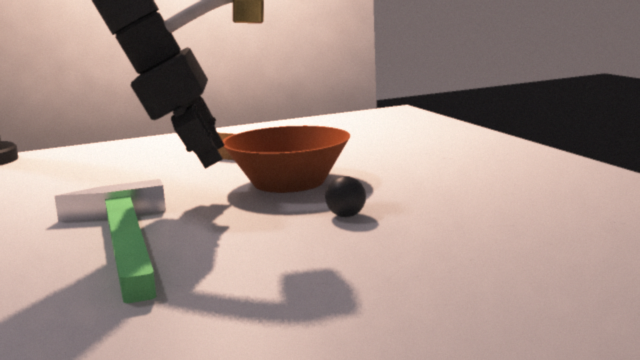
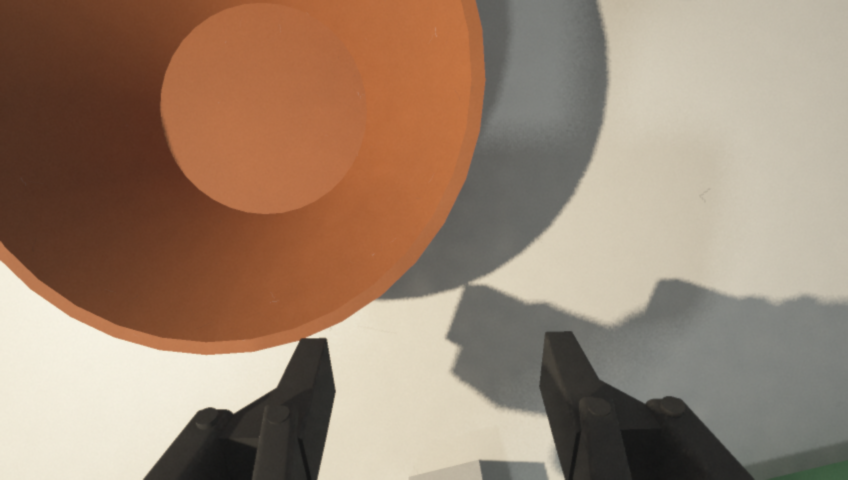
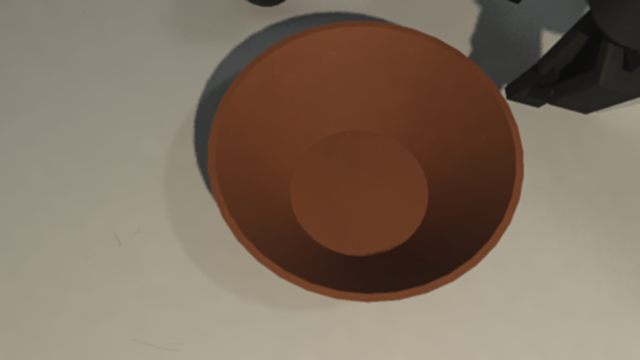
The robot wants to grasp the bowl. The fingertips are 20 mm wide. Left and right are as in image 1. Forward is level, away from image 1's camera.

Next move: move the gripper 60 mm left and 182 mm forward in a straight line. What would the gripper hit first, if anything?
Nothing
